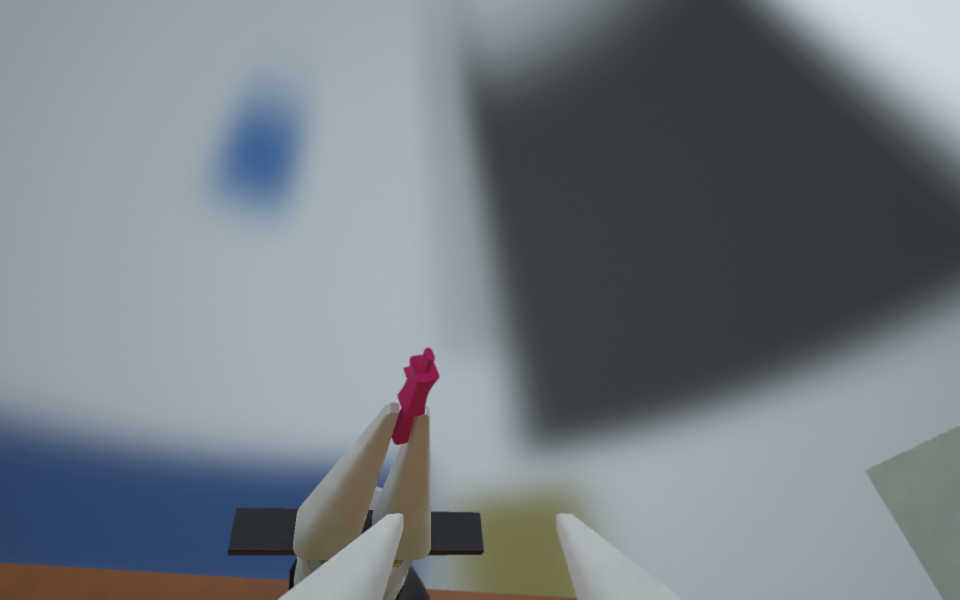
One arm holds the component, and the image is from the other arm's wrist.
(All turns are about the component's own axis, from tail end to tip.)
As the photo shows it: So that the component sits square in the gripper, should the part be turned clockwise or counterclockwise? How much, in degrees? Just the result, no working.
17° clockwise
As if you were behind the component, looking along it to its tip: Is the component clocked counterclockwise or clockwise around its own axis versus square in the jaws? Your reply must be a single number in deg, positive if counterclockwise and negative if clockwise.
-17
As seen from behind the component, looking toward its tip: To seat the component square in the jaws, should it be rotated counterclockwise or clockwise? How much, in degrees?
17° counterclockwise
